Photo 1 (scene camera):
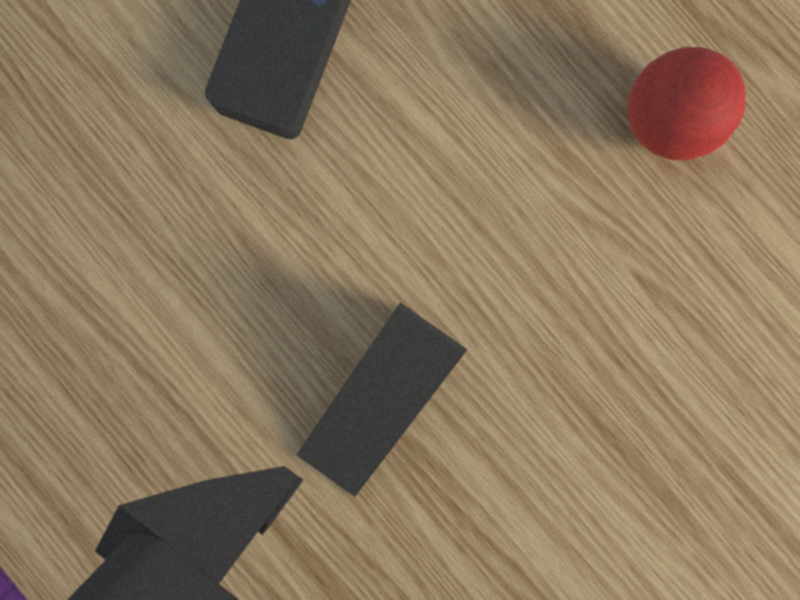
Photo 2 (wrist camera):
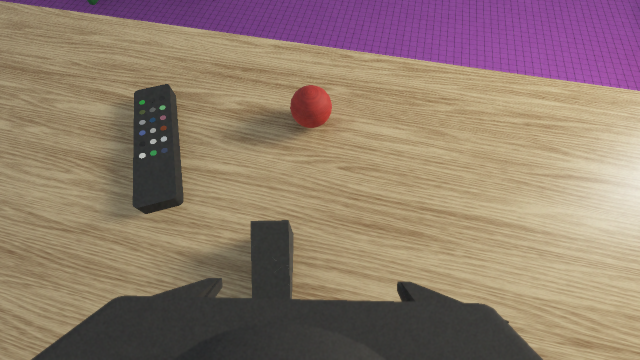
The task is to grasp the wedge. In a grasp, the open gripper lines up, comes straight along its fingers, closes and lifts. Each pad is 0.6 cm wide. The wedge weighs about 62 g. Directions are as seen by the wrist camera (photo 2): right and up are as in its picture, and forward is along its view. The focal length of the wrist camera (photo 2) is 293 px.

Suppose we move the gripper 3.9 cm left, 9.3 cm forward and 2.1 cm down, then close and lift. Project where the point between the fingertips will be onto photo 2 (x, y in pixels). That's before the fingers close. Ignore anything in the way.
(267, 269)

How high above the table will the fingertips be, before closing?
3.3 cm

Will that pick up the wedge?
No

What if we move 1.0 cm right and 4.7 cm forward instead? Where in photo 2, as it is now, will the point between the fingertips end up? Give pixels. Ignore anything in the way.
(325, 260)

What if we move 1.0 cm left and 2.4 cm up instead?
(291, 239)
